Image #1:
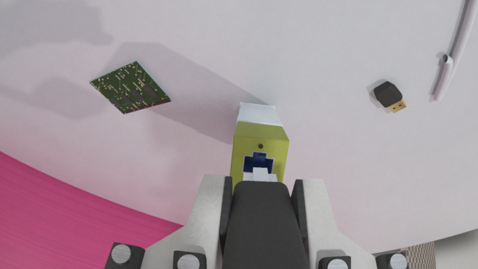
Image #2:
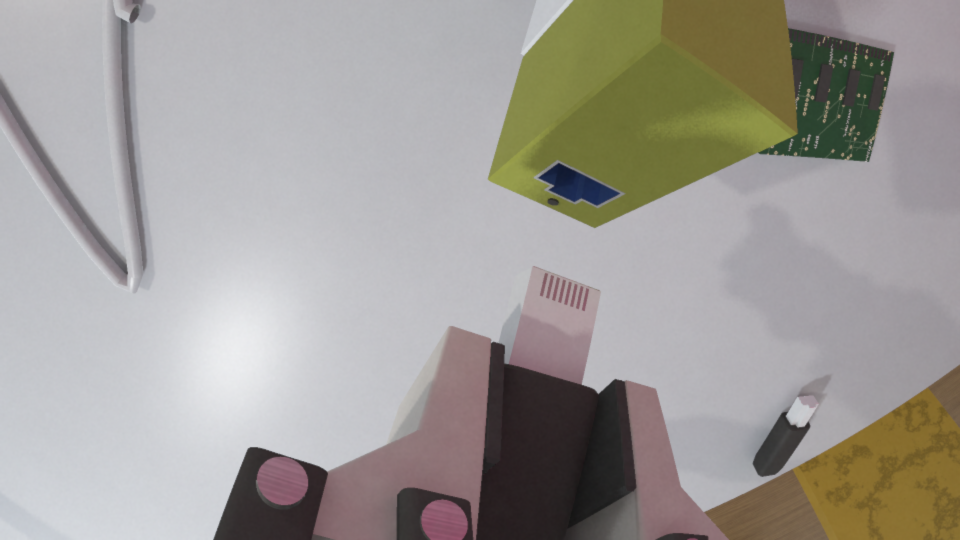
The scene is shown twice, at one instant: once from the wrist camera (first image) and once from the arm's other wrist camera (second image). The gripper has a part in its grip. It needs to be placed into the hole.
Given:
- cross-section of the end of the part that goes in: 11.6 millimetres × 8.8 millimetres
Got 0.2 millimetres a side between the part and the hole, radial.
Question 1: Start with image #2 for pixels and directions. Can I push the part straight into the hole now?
Not yet. Turn the part 4.1 degrees clockwise, as seen from its rear end. Then push it straight in.
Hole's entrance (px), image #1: (258,165)
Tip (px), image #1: (259,181)
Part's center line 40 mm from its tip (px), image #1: (262,251)
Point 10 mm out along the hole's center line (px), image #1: (258,174)
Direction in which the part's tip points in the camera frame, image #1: [0.05, -0.24, 0.97]
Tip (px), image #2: (558,282)
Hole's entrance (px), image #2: (579,185)
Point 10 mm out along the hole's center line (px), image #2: (567,240)
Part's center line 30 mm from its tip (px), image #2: (510,479)
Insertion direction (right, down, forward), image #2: [0.25, -0.92, 0.30]
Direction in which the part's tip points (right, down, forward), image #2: [0.25, -0.92, 0.30]
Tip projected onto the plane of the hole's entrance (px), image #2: (578,185)
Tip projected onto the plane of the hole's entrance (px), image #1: (258,165)
